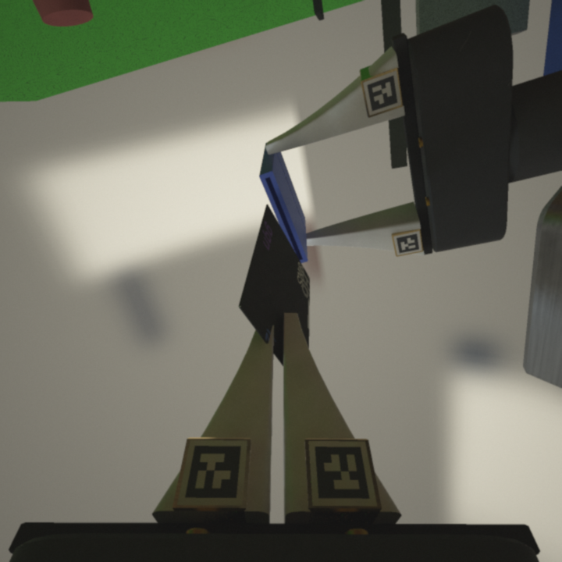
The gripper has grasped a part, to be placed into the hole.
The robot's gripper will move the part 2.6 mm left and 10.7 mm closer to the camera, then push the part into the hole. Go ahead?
No. Tilt the part's rear end 3° right and 3° farther from the camera, pivoting on its tip. Twist it 7° clockwise, as seen from its rear end. Then make that move, and guide it straight in.

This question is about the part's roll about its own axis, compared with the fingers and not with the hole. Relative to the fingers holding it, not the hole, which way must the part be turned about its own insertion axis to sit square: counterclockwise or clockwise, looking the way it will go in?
Clockwise

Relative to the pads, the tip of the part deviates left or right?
Right
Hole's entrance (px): (285, 222)
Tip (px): (289, 243)
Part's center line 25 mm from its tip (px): (286, 267)
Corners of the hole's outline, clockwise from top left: (264, 178), (269, 176), (302, 259), (298, 260)
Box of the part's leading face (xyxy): [267, 205, 309, 276]
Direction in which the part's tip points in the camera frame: [0.07, -0.59, 0.81]
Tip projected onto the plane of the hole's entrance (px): (289, 238)
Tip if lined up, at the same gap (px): (285, 227)
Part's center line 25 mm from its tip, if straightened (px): (289, 269)
